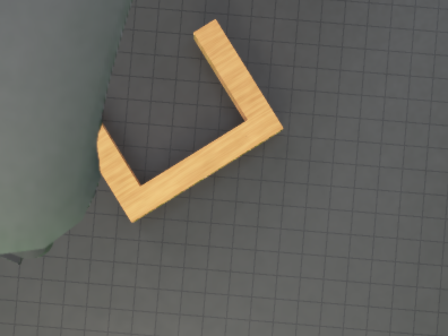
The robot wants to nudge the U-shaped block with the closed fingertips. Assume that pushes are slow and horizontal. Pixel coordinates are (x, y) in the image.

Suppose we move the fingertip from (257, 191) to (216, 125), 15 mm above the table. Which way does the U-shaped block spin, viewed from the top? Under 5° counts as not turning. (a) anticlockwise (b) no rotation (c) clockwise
a
